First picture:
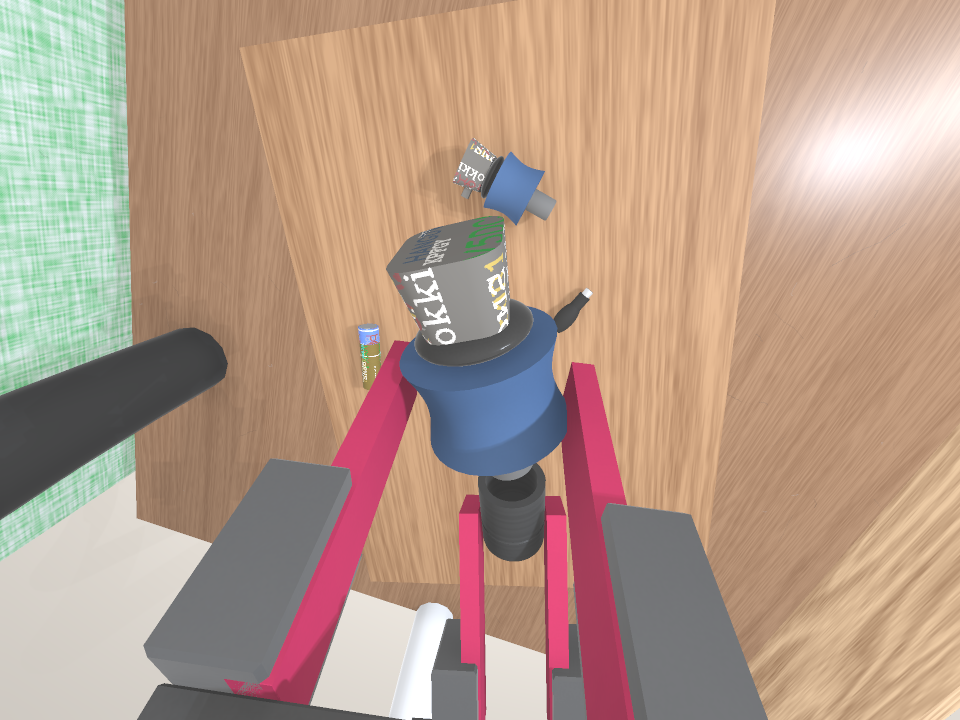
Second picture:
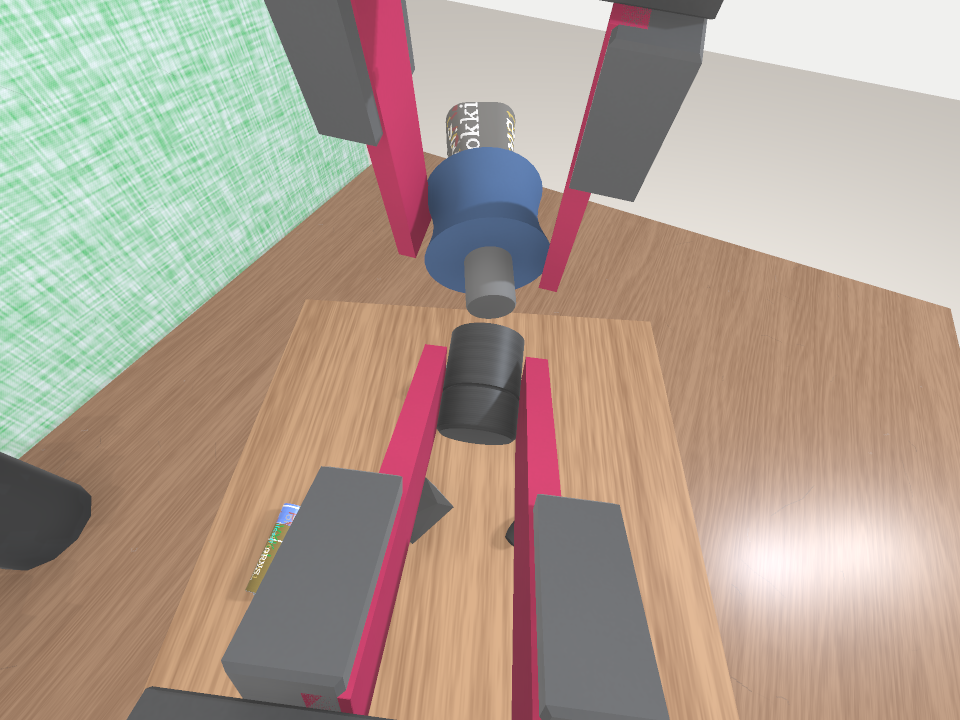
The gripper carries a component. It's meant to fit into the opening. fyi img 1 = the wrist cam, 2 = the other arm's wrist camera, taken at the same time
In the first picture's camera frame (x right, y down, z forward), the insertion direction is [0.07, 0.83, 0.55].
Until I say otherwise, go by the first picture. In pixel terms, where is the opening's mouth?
(511, 479)
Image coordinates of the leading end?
(510, 461)
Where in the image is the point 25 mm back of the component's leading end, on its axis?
(496, 411)
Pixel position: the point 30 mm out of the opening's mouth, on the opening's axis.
(509, 423)
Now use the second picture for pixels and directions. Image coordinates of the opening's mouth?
(487, 339)
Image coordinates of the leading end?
(491, 307)
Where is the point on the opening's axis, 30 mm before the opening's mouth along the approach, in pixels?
(496, 271)
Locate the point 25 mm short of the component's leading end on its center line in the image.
(487, 252)
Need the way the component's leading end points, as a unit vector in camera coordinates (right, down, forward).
[0.05, 0.92, -0.38]
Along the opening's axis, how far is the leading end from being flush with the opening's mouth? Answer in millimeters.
12 mm
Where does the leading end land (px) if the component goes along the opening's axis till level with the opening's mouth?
(487, 337)
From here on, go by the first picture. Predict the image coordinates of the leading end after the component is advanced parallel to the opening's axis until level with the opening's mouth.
(510, 483)
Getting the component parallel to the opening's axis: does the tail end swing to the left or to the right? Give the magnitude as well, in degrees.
10° right
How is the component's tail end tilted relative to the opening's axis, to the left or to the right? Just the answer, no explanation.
Left
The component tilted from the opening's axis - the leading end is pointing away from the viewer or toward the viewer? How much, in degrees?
1° toward
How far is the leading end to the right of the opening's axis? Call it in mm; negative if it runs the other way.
0
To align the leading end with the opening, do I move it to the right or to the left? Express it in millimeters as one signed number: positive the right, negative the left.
0
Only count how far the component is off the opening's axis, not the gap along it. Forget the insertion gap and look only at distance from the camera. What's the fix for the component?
Move it away from the camera.
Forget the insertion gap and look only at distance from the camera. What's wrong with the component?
Too close to the camera.
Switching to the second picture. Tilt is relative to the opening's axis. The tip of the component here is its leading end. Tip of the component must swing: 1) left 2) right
1
